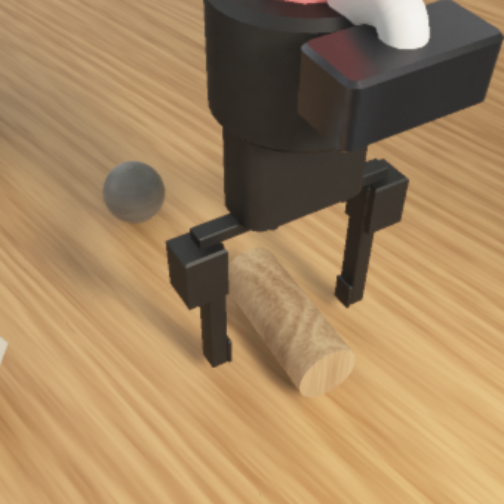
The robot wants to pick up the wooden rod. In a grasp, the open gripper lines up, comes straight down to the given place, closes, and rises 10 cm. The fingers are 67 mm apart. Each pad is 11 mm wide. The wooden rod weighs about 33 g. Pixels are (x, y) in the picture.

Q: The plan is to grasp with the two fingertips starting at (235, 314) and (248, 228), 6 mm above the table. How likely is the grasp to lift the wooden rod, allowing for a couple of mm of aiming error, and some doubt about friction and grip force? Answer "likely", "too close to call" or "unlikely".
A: unlikely
